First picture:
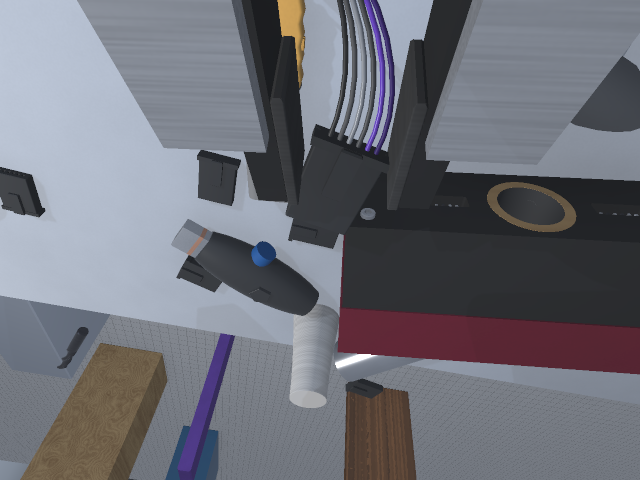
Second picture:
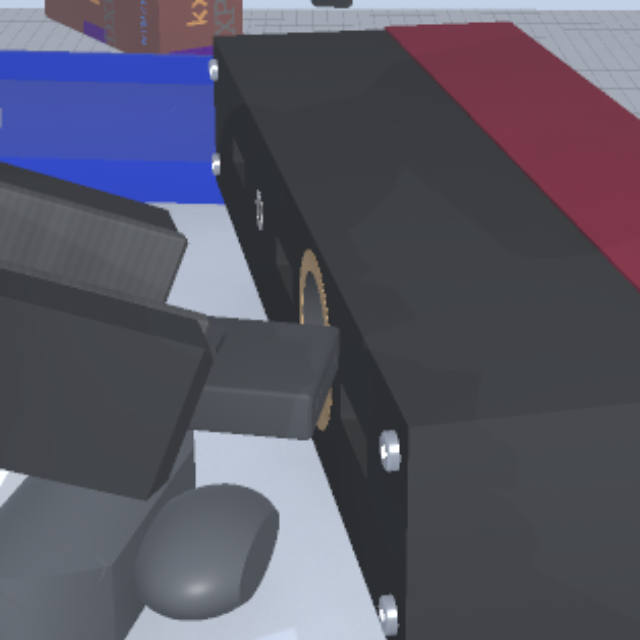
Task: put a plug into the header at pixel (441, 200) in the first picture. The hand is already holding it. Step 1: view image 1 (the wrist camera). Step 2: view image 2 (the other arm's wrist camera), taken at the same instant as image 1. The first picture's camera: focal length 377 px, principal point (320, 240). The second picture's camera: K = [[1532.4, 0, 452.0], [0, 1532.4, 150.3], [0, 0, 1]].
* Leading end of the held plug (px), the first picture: (316, 220)
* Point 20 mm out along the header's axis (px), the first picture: (457, 138)
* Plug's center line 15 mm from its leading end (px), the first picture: (340, 171)
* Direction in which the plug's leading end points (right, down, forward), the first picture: [-0.35, 0.66, 0.67]
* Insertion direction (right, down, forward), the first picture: [-0.01, 0.74, 0.67]
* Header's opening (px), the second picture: (353, 429)
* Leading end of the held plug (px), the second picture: (326, 381)
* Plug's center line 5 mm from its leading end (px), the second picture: (272, 376)
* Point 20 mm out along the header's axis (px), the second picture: (183, 447)
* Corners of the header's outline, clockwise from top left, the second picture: (340, 380), (367, 440), (366, 481), (340, 418)
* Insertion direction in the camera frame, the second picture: [0.97, -0.06, 0.25]
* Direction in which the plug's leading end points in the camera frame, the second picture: [0.99, 0.08, -0.07]
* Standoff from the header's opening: 9.8 mm
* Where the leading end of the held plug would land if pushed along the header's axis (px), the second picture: (429, 371)
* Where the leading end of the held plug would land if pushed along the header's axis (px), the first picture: (316, 249)
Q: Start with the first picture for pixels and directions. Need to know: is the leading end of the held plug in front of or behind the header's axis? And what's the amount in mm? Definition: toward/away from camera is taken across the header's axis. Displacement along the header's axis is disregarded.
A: 29.1 mm in front
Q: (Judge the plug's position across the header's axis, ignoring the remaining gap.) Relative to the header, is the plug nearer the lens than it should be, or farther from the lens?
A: Nearer
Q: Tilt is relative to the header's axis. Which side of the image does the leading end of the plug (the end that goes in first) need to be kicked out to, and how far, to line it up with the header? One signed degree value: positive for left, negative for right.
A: -20°
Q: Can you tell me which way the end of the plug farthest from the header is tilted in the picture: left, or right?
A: Right
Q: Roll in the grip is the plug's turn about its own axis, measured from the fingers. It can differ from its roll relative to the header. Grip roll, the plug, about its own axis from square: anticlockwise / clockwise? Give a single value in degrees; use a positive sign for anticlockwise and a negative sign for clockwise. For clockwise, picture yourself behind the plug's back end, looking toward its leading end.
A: 0
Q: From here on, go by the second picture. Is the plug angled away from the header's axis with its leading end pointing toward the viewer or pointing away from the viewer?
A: Toward
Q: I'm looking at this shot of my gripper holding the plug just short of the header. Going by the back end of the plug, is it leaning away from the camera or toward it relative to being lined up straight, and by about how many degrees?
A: Away from the camera, 17°
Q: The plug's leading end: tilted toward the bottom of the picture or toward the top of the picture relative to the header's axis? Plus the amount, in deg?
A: 11° down
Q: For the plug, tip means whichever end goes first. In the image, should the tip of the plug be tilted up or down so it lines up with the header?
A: up
